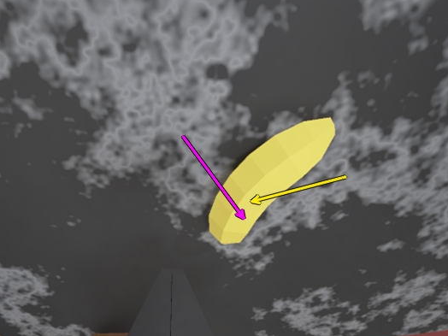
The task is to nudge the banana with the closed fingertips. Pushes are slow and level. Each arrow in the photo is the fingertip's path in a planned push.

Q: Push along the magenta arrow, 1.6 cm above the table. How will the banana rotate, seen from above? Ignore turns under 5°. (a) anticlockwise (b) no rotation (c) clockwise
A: a
